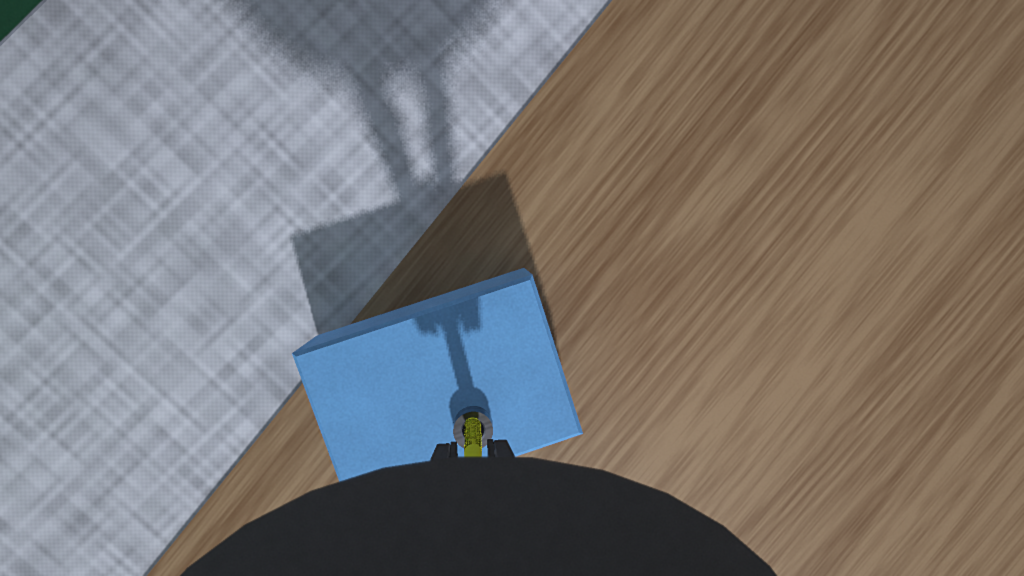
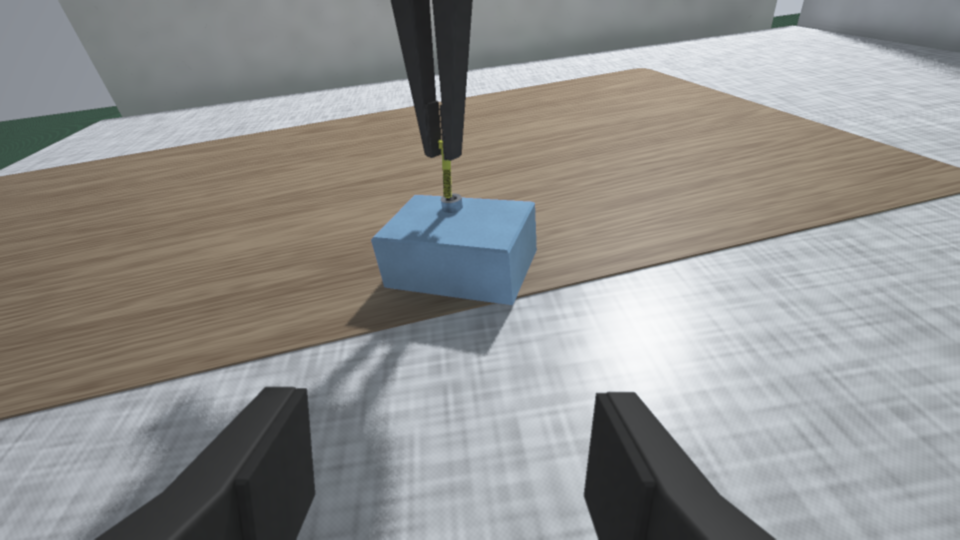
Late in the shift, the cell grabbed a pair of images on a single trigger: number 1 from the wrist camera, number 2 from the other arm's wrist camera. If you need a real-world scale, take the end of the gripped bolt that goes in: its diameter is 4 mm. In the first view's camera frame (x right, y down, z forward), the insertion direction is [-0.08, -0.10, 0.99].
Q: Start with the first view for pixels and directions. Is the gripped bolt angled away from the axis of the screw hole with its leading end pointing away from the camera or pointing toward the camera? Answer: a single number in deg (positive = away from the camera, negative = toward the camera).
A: -10
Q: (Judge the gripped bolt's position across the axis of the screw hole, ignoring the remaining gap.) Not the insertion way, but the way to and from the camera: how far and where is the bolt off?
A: 2.1 mm too close to the camera
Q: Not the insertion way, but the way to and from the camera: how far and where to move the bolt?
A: 2.1 mm farther from the camera
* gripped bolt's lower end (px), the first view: [472, 424]
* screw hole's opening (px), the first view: [473, 431]
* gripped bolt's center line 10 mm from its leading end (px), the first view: [472, 445]
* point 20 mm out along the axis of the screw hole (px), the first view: [473, 460]
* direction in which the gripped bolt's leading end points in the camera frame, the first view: [-0.08, -0.27, 0.96]
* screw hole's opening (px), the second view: [451, 198]
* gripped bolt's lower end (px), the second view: [447, 196]
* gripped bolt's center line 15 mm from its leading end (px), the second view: [446, 163]
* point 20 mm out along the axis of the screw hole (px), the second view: [444, 155]
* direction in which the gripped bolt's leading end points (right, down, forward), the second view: [0.00, 0.89, 0.45]
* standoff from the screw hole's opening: 0.17 cm
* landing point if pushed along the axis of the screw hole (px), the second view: [448, 200]
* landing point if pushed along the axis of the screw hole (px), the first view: [472, 422]
